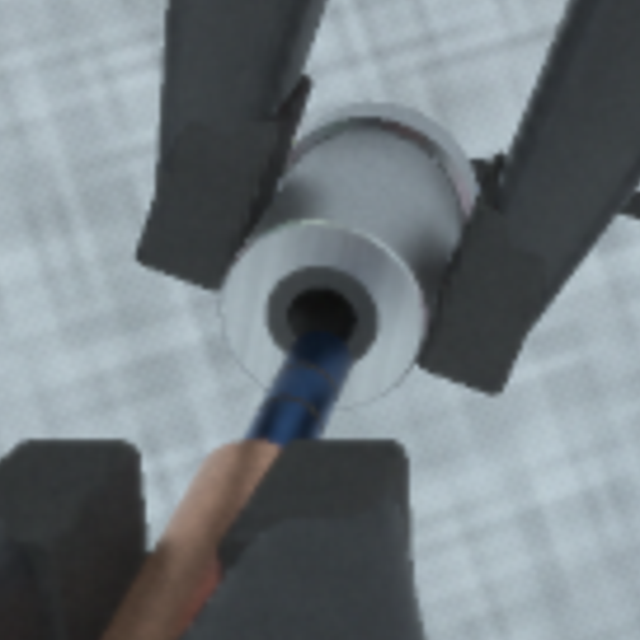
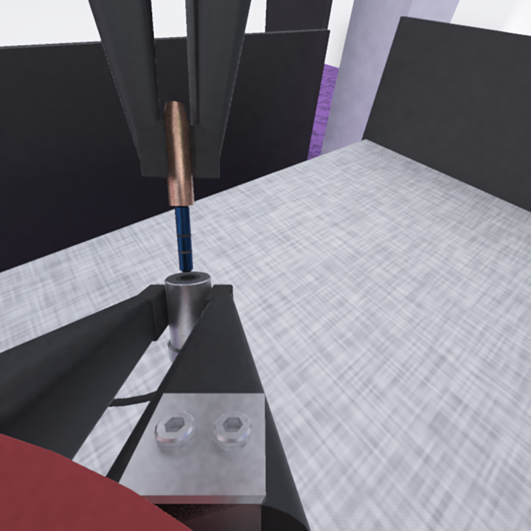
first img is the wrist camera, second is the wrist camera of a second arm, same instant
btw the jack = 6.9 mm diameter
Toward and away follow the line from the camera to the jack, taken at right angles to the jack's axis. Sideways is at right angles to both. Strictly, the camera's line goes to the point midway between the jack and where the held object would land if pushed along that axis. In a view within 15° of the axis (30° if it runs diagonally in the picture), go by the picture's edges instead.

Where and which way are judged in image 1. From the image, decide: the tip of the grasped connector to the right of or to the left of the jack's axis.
Right
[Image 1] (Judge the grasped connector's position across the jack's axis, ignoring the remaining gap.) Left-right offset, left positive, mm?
-1.6 mm
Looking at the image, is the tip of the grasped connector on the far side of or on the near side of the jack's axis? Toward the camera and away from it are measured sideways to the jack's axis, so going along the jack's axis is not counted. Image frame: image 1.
Far side
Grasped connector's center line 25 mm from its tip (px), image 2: [182, 216]
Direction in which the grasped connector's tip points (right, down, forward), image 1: [0.01, -0.38, 0.92]
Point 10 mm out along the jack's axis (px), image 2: [186, 256]
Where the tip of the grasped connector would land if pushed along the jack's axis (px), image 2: [186, 275]
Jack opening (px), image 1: [322, 318]
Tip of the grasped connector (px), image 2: [186, 271]
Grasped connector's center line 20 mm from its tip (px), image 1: [280, 444]
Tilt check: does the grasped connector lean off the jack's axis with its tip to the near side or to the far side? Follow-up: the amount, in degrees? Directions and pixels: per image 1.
1 degree to the far side
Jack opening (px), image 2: [188, 277]
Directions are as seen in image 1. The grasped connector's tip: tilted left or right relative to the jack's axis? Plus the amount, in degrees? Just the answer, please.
0 degrees
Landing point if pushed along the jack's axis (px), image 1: [326, 347]
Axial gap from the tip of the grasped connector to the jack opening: 2.2 mm
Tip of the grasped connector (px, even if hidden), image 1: [321, 356]
